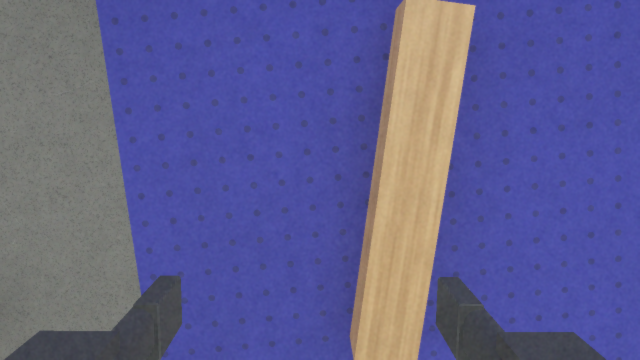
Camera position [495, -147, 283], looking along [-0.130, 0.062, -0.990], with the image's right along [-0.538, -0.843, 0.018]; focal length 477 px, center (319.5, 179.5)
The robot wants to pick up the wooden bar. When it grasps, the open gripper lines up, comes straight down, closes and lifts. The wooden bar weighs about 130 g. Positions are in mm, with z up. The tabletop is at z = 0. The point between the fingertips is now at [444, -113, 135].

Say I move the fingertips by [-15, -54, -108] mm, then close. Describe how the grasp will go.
It's held firmly, and lifts cleanly.

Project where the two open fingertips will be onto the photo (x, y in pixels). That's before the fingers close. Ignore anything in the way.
[332, 193] and [483, 194]

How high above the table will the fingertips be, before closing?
27 mm
